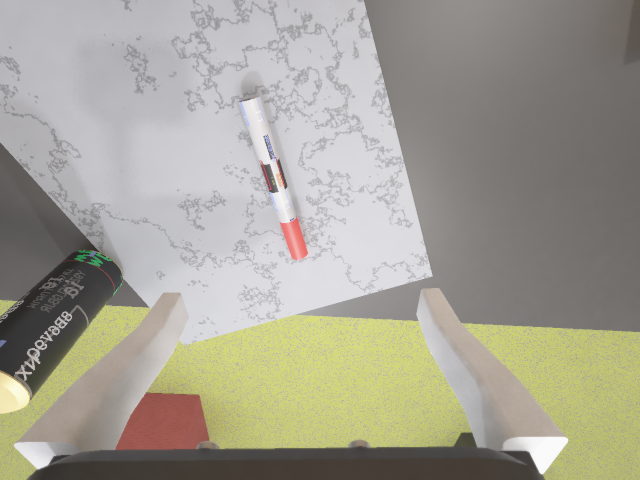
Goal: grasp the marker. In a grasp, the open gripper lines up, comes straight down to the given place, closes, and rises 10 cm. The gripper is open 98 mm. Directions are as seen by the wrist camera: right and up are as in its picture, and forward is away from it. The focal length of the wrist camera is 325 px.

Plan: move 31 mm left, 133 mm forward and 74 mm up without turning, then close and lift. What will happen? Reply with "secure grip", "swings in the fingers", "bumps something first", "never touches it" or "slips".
secure grip
